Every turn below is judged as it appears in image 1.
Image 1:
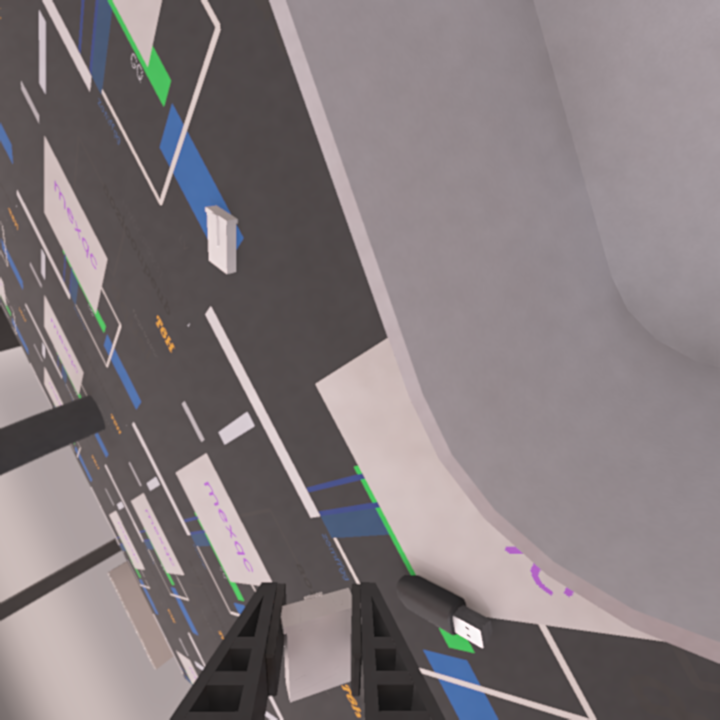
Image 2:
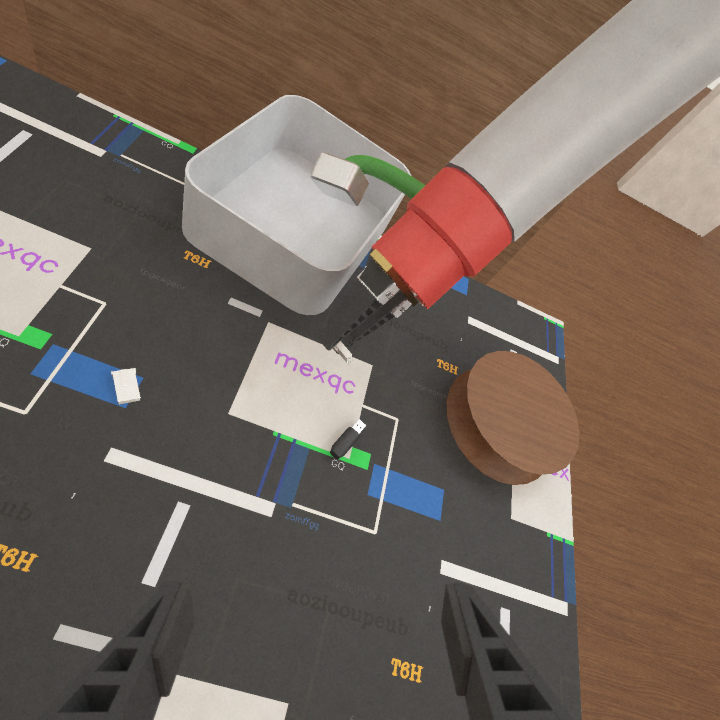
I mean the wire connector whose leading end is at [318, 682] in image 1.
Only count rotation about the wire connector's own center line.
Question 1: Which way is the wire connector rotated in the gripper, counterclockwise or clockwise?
Counterclockwise
